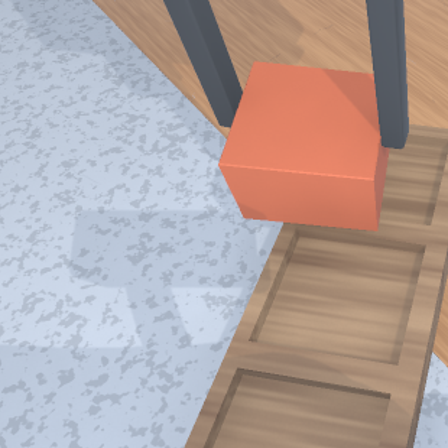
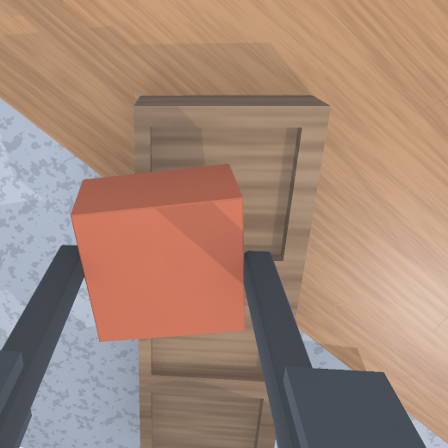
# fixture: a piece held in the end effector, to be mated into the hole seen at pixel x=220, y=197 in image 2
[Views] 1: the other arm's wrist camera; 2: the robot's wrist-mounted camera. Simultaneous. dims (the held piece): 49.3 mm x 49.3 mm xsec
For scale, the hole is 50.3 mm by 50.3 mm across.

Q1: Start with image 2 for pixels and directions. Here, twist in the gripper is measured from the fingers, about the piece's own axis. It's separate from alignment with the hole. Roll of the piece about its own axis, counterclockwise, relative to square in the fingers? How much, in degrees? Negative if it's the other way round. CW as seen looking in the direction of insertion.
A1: +6
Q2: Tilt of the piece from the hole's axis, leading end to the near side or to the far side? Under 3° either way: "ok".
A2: near side
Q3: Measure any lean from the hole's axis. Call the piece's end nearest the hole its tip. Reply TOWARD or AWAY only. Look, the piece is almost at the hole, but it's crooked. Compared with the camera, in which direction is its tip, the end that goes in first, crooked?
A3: TOWARD
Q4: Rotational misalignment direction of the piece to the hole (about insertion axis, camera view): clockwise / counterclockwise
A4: counterclockwise
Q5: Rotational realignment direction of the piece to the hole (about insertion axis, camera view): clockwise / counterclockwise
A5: clockwise
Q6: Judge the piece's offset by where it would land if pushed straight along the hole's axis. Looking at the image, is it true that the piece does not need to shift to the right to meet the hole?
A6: No
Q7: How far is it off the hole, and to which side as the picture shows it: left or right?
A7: 21.0 mm to the left
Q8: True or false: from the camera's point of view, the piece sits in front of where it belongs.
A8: False
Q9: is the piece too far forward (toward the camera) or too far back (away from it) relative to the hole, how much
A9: too far back, 11.4 mm
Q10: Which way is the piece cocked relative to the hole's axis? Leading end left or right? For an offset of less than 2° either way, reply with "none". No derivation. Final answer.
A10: left
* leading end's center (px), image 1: (322, 174)
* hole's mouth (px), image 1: (381, 172)
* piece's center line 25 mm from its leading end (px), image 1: (311, 121)
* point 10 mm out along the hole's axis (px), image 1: (379, 151)
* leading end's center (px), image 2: (162, 234)
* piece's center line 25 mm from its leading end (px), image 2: (163, 273)
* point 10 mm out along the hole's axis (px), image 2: (222, 207)
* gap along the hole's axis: 6.2 mm
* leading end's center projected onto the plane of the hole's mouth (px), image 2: (163, 227)
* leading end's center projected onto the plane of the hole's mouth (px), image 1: (325, 186)
